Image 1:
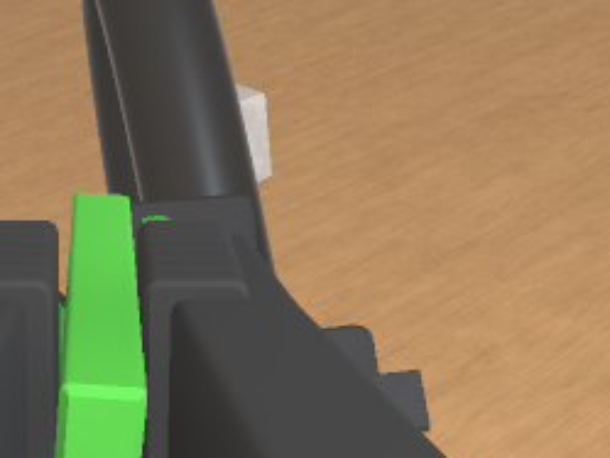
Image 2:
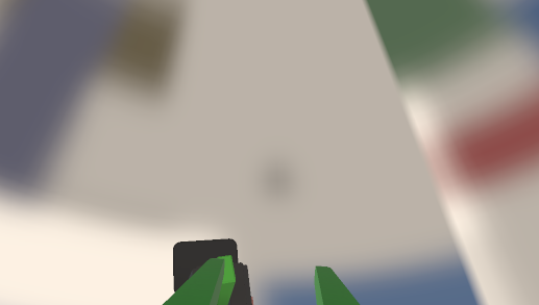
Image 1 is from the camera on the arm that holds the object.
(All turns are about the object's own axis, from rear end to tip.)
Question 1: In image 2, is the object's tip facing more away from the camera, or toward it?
toward
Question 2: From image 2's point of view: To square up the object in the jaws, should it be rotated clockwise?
yes
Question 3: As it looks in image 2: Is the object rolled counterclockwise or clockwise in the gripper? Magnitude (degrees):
counterclockwise, 4 deg
